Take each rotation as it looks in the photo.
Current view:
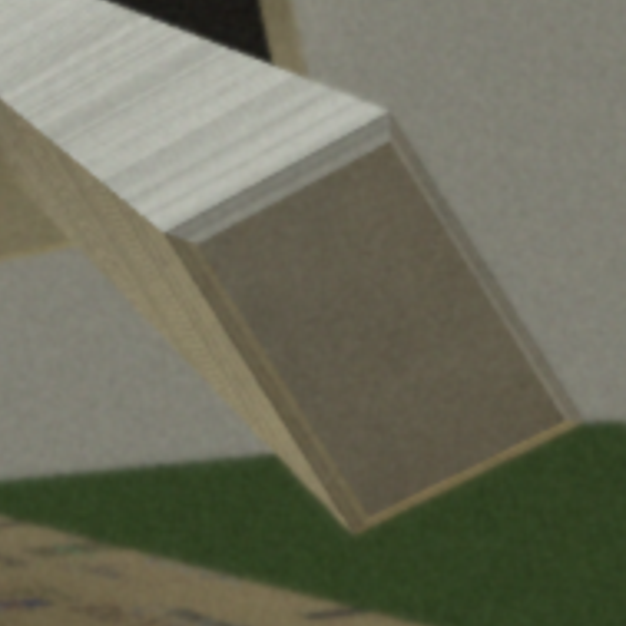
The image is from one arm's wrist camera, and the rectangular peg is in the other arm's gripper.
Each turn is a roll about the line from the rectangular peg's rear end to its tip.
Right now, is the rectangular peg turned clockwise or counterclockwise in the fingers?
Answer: counterclockwise
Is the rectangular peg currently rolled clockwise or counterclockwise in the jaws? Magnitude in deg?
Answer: 19° counterclockwise
